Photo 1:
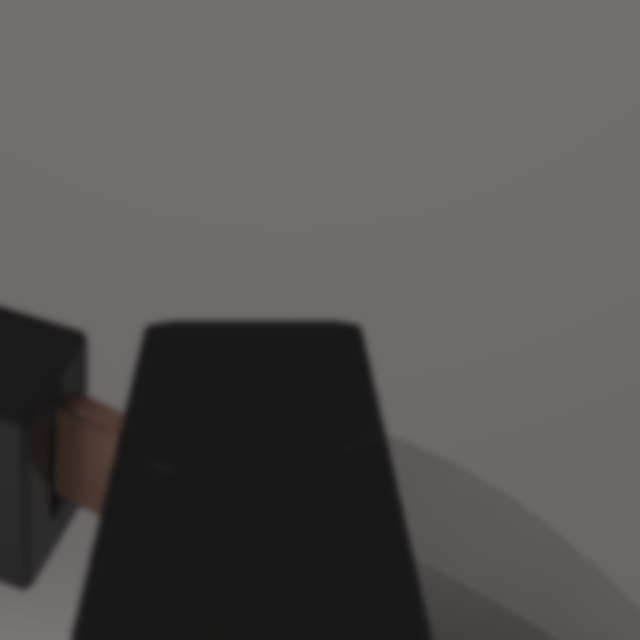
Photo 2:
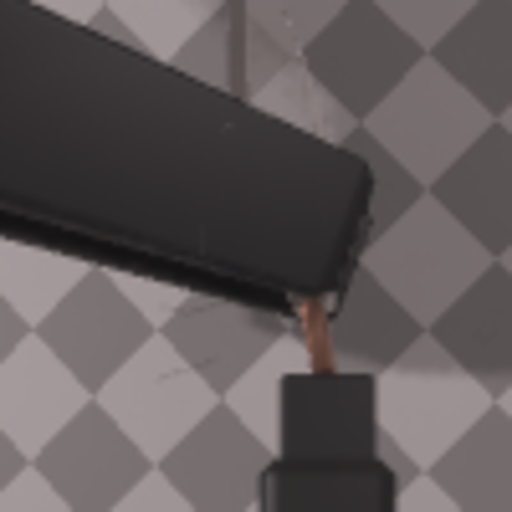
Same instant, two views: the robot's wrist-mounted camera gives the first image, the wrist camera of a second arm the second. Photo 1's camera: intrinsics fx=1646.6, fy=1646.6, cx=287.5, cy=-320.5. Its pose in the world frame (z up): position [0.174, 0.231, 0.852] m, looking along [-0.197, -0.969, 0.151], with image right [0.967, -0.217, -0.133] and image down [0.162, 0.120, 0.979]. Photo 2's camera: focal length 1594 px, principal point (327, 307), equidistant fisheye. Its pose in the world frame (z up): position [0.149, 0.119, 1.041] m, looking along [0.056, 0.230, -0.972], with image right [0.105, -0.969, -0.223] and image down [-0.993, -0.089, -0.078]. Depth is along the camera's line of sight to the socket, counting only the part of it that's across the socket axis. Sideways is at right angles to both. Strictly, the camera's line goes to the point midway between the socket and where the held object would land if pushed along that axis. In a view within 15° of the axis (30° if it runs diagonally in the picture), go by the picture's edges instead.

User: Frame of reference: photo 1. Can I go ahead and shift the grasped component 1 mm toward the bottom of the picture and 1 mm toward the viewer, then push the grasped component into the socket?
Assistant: Not yet. That move goes the wrong way. Swing the grasped component's tail end 6° toward the top of the picture and 8° away from the viewer, pivoting on its tip. Turn it 5° anticlockwise, as seen from its tail end. Shift the grasped component 1 mm toward the bottom of the picture and 1 mm away from the viewer. Then push it straight in.
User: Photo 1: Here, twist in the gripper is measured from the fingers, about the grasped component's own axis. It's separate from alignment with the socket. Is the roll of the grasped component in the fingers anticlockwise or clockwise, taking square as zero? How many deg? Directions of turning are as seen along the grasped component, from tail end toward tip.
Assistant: 4° clockwise
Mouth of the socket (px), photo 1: (60, 461)
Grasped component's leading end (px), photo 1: (64, 441)
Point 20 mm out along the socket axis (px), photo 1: (398, 574)
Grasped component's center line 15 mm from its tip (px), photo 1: (295, 554)
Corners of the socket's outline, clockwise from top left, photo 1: (68, 403), (69, 492), (52, 518), (51, 429)
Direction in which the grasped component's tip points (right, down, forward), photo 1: [-0.87, -0.17, 0.47]
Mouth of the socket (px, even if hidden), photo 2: (327, 378)
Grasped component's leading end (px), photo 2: (325, 375)
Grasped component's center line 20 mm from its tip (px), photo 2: (285, 147)
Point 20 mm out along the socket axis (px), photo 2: (327, 142)
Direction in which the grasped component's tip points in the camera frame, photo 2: [0.17, 0.98, -0.14]
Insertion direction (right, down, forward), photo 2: [0.00, 0.99, -0.10]
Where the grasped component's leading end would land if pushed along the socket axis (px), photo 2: (325, 380)
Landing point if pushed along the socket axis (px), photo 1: (58, 439)
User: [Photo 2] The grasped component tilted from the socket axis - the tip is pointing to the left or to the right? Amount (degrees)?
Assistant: 10° right
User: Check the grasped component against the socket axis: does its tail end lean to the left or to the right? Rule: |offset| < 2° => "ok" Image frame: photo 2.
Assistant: Left
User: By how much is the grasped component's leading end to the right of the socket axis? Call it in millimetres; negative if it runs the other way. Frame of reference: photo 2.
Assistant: 0
